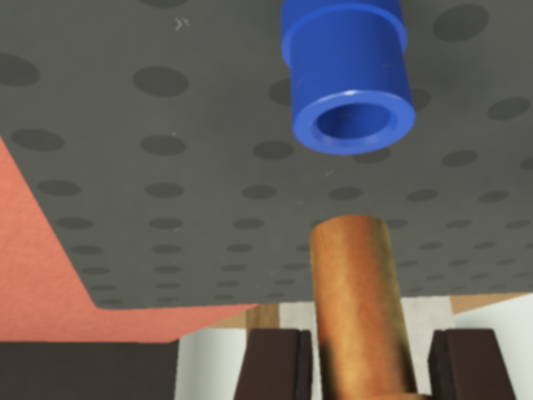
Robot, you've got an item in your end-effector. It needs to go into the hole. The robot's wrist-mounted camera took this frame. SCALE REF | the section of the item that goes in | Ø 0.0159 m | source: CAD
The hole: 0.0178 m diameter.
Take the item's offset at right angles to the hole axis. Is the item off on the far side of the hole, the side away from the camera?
No
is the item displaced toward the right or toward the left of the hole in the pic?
toward the left
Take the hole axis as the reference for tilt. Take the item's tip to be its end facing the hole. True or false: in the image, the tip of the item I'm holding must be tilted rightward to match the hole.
True
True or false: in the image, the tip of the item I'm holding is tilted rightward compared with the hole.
False
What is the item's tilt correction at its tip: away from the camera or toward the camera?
The tip needs 7.5° toward the camera.
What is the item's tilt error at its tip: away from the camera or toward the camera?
The tip is off by 7.5° away from the camera.
